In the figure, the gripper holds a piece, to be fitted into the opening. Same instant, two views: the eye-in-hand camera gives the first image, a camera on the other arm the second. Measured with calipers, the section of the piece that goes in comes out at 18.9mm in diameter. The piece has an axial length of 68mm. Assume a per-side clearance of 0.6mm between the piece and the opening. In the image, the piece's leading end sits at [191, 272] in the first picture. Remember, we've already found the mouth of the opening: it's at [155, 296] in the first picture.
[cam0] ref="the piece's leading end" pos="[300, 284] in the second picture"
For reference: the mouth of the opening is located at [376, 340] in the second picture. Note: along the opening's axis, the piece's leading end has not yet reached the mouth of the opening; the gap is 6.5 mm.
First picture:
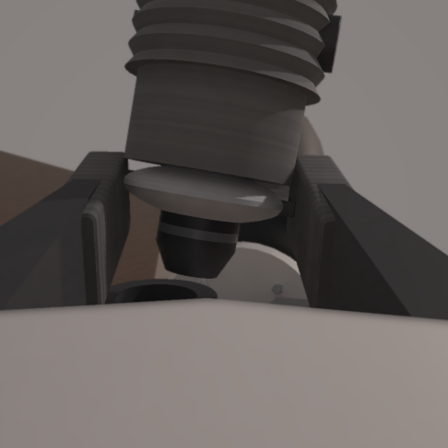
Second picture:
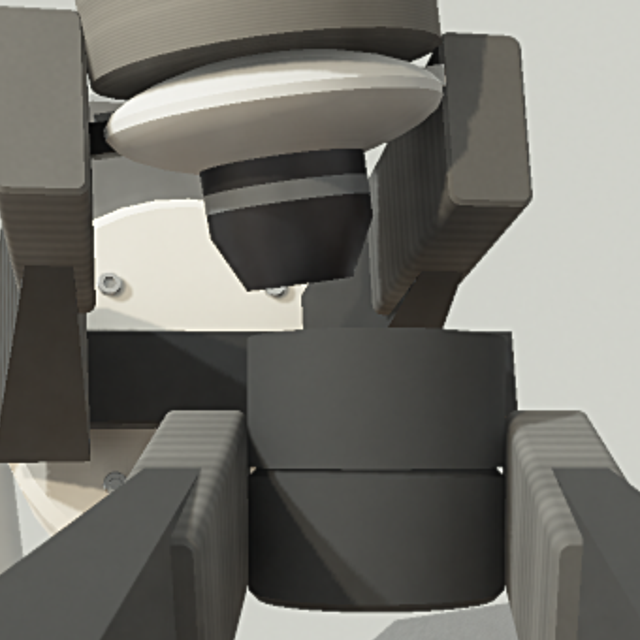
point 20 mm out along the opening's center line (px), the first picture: [153, 214]
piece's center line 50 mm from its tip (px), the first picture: [226, 60]
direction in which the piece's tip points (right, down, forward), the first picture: [-0.17, 0.98, 0.06]
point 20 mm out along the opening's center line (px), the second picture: [376, 165]
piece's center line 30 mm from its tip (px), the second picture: [259, 11]
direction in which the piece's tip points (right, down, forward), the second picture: [0.14, 0.97, 0.20]
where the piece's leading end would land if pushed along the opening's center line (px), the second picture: [300, 340]
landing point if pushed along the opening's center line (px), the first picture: [191, 298]

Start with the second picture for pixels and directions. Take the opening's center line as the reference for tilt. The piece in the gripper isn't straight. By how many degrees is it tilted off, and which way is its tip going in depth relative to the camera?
9°, tip away from the camera

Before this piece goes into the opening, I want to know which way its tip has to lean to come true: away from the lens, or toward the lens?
Toward the lens

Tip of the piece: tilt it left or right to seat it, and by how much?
Left by 8°

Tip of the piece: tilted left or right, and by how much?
Right by 8°

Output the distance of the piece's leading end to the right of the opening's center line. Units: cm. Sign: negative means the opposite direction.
-0.9

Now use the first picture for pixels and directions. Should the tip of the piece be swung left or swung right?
It should be swung right.

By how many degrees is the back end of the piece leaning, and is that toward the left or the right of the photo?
10°, toward the right.
